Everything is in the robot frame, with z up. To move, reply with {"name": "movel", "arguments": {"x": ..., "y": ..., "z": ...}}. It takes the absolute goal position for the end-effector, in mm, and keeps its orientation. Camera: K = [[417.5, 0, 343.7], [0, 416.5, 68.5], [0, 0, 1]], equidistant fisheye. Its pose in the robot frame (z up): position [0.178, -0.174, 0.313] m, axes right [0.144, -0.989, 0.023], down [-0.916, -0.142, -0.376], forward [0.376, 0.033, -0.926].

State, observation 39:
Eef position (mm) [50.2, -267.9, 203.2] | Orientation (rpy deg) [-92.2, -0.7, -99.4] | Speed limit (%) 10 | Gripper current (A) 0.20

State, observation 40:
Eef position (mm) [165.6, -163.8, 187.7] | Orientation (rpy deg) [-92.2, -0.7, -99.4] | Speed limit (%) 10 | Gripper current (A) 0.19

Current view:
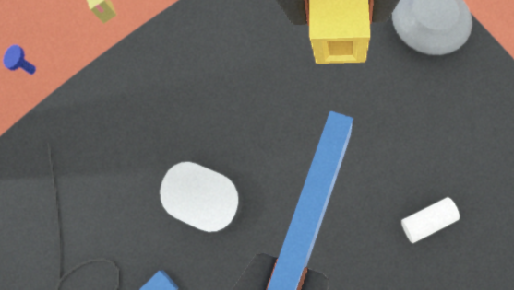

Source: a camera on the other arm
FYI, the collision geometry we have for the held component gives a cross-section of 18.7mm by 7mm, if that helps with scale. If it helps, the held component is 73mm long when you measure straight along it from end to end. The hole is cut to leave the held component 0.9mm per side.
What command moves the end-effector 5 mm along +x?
{"name": "movel", "arguments": {"x": 170.6, "y": -163.8, "z": 187.7}}
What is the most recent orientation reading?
[-92.2, -0.7, -99.4]
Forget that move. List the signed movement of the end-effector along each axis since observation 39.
[115.4, 104.1, -15.5]
